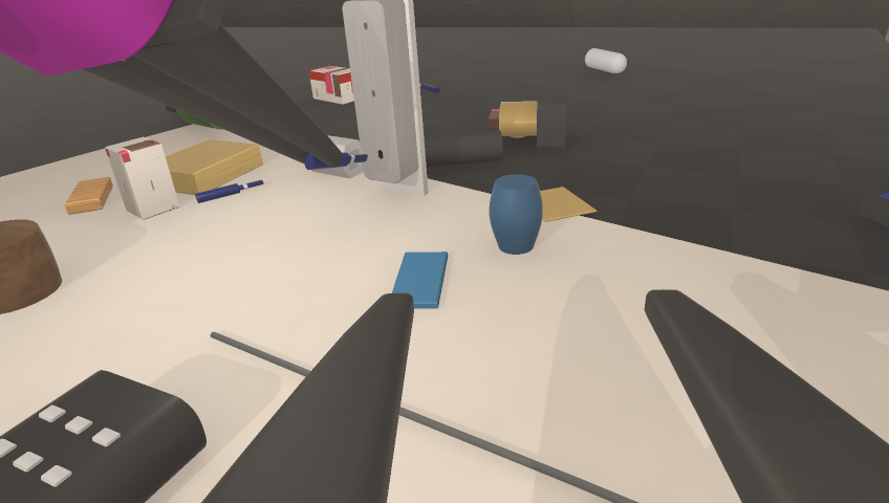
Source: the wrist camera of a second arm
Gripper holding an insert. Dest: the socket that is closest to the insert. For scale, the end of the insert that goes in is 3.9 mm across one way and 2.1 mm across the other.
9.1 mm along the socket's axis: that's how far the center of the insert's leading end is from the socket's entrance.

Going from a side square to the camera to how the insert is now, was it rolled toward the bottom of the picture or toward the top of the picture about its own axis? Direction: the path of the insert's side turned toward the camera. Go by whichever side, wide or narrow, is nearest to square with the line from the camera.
Down
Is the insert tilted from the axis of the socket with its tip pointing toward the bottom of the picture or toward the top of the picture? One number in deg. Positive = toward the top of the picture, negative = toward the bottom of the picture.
-15
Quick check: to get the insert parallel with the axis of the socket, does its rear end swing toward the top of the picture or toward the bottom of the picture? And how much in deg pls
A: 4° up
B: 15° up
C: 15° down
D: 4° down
C
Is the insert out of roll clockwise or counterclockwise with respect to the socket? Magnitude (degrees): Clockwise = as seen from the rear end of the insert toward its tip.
Hard to tell from this view: probably between 49° clockwise and 11° clockwise. A closer look or another angle would help.
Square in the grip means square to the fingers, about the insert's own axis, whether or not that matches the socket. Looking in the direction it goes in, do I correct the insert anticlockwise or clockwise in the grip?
anticlockwise
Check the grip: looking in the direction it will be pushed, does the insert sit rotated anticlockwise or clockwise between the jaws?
It sits rotated clockwise between the jaws.
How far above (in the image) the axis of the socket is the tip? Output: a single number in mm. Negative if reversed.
1.8
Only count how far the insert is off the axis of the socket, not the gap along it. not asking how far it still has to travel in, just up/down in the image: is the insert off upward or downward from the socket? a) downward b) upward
b
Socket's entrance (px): (380, 154)
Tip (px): (365, 158)
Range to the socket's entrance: 28.6 cm
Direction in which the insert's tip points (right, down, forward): [0.56, -0.19, 0.81]
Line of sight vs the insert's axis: 42°
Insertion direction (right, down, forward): [0.49, -0.44, 0.76]
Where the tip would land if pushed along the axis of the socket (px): (376, 151)
